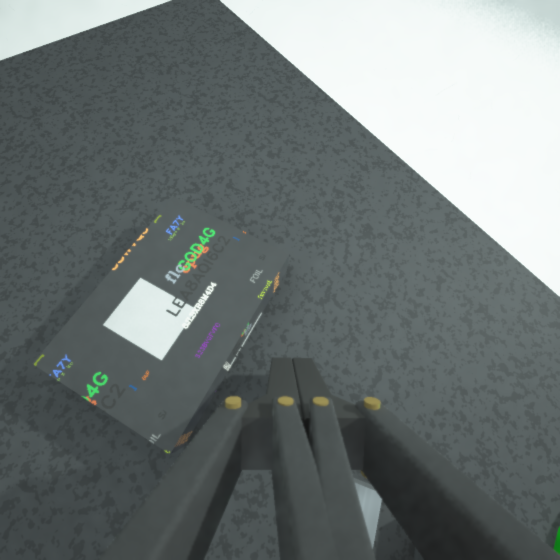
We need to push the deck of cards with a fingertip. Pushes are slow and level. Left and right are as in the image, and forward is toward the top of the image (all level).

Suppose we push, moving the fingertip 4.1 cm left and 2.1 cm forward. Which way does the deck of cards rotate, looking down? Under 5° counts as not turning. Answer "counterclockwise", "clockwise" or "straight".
straight

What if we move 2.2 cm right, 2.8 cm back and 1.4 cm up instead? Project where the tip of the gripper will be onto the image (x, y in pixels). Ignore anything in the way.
(355, 452)

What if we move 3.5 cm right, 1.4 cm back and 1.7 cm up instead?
(388, 410)

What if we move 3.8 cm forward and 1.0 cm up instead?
(291, 287)
